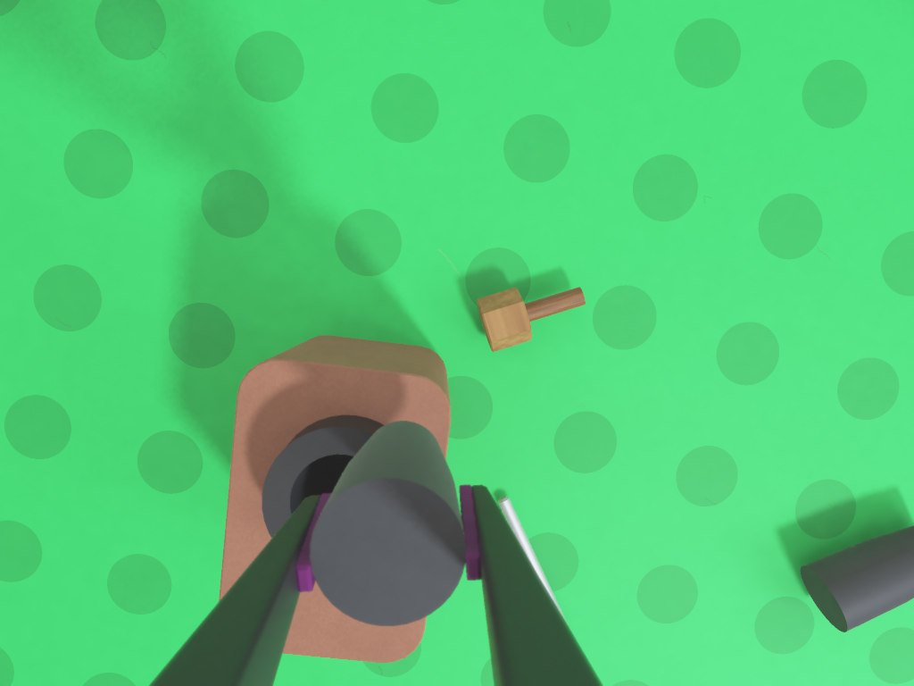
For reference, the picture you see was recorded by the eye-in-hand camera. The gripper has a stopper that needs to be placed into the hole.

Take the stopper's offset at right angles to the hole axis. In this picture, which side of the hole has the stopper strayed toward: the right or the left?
It has strayed toward the right.

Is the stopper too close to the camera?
Yes.

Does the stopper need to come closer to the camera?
No.
